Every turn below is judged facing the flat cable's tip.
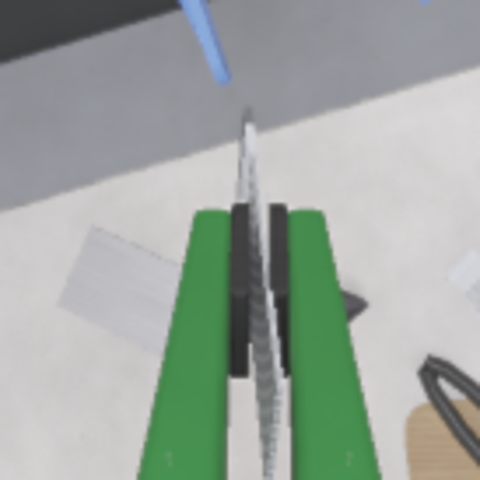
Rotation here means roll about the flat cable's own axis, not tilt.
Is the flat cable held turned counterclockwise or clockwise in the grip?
Counterclockwise
